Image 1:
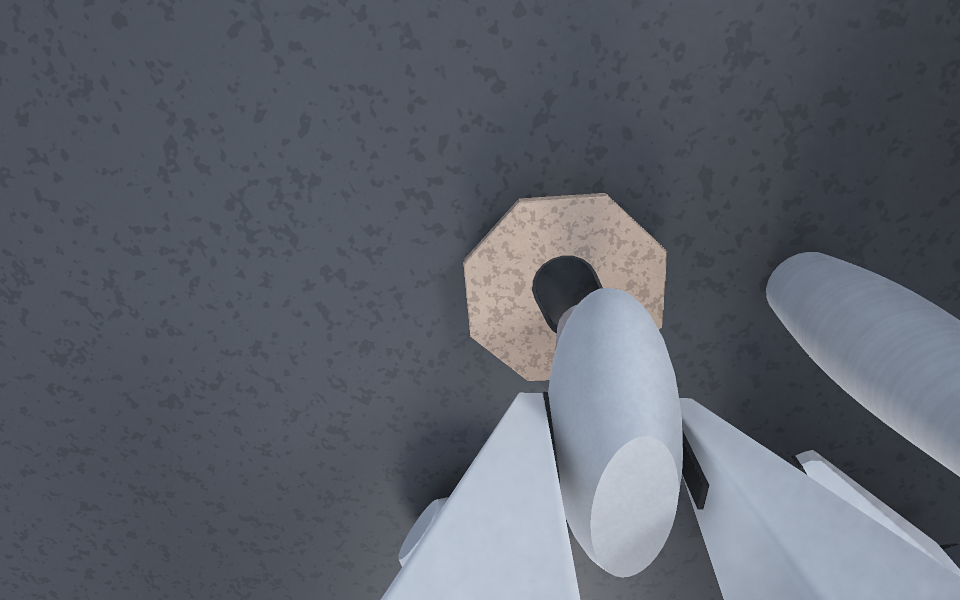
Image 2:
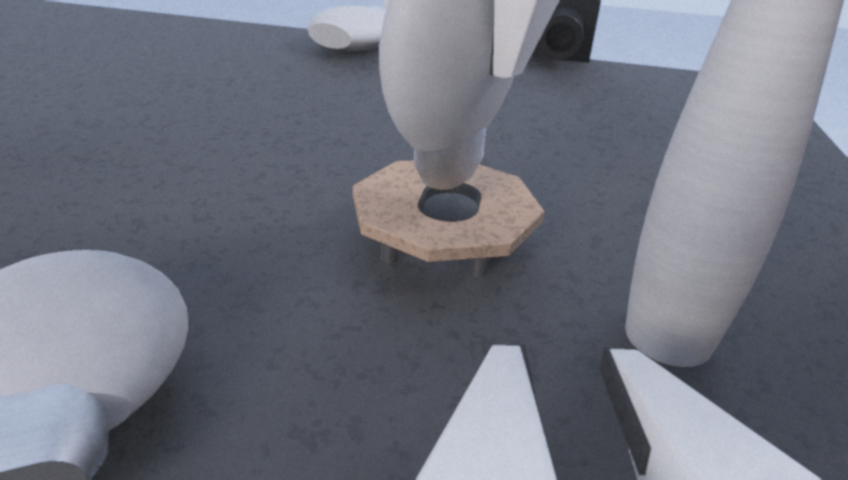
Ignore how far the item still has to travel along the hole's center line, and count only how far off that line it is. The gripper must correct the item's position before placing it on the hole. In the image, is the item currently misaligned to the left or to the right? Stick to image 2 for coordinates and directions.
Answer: To the left
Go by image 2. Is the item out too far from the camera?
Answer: No
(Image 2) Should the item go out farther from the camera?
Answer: Yes
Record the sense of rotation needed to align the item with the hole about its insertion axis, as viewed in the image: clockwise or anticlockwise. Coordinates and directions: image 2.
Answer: anticlockwise
